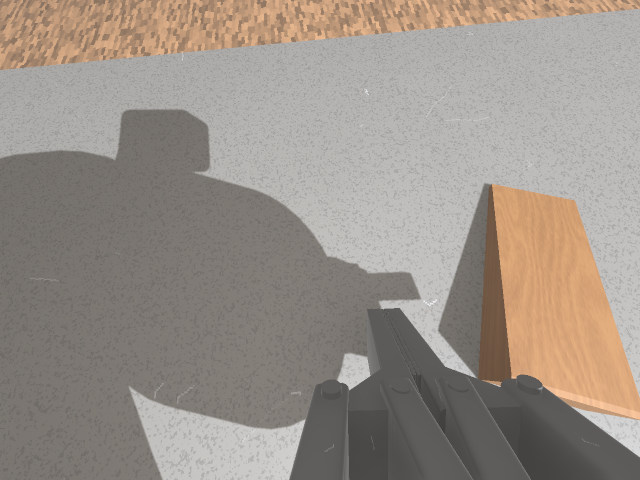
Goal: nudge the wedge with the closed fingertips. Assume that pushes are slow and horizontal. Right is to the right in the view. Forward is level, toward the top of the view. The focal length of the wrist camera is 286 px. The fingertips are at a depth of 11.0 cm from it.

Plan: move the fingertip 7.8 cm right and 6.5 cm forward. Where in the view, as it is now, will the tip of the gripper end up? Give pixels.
[538, 188]

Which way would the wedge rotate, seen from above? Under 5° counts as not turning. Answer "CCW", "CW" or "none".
CW
